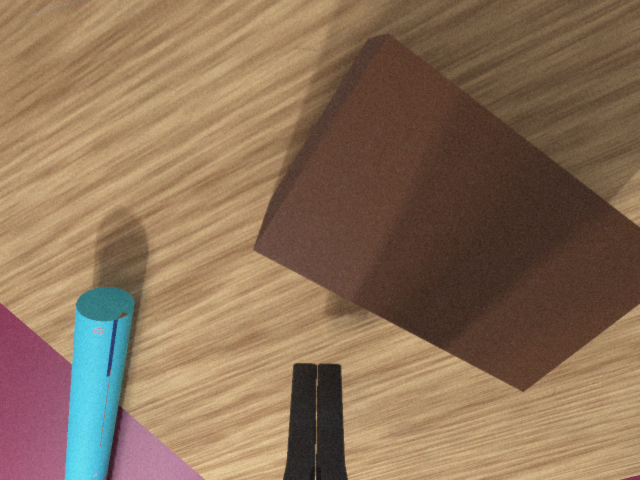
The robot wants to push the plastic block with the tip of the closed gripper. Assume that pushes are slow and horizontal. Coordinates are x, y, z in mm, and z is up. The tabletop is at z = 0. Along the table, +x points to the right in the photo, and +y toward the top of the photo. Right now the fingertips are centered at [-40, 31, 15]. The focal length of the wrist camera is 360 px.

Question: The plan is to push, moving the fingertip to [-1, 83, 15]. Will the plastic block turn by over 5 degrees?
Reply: Yes.

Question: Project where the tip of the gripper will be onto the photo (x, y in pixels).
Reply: [465, 240]
